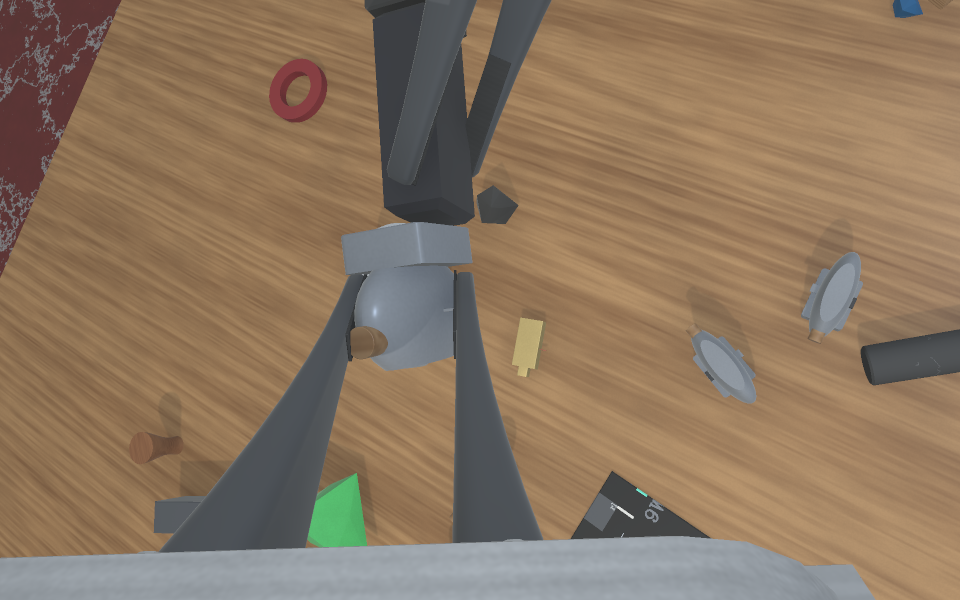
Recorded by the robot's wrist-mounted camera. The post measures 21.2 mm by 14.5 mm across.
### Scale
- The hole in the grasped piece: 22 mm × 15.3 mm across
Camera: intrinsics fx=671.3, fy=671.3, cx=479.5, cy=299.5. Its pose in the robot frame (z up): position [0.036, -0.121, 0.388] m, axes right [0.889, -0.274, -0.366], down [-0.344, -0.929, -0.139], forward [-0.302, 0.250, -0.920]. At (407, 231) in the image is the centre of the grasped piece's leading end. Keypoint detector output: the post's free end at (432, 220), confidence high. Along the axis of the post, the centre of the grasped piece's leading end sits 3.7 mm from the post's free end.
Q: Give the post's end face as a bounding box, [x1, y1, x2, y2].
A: [396, 209, 465, 230]

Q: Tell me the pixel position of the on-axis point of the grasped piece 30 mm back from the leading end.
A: (423, 359)

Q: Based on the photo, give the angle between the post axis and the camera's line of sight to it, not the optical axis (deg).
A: 76°

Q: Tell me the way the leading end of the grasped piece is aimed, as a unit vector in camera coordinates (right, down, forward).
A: [-0.12, -0.99, 0.00]

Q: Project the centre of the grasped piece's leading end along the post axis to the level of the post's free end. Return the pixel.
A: (406, 215)

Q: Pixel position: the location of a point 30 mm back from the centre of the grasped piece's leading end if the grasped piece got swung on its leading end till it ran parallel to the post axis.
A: (416, 361)

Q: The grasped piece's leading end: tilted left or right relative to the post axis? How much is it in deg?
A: Left, 3°

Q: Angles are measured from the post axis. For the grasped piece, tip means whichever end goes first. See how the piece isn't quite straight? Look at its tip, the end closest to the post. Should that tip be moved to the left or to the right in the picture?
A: Right

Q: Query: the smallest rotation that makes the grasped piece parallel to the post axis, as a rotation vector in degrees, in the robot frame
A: [-7, 2, 0]

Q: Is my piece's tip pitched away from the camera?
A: No.

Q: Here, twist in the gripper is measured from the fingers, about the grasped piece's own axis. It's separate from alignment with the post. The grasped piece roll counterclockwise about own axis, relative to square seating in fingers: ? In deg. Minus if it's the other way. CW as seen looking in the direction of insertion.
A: 24

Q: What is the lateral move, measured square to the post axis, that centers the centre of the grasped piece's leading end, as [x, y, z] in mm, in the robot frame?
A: [2.9, -0.3, -7.6]

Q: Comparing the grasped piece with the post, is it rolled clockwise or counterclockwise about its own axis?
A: Counterclockwise

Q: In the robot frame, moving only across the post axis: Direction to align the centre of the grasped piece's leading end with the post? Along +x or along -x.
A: +x

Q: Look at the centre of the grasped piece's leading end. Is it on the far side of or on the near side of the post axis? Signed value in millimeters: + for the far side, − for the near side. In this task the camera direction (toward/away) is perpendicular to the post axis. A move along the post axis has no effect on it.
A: -5.7
